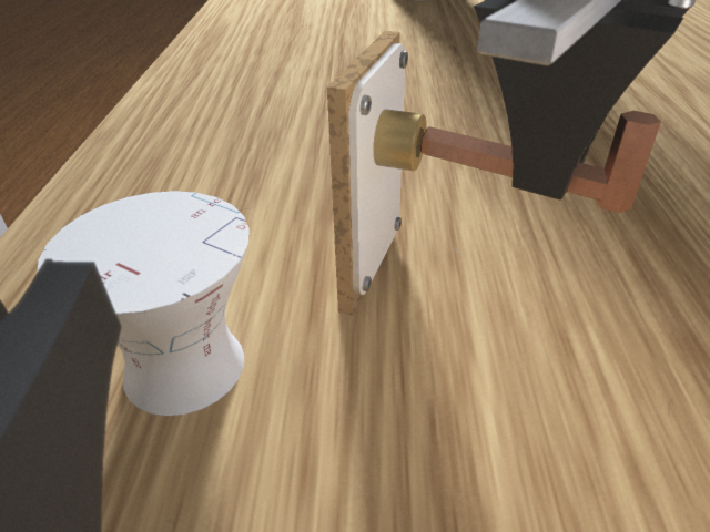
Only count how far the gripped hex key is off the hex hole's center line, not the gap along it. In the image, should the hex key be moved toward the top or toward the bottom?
Bottom
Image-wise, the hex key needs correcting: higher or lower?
Lower
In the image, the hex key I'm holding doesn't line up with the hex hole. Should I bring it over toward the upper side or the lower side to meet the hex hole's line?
lower
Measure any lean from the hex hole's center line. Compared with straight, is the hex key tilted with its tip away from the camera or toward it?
It's tilted with its tip away from the camera.
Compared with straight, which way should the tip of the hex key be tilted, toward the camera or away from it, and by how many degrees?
Toward the camera, 11°
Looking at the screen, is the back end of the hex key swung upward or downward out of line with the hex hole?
downward
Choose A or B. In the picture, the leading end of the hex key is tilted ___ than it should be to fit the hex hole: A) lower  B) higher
B
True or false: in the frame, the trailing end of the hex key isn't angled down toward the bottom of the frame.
False
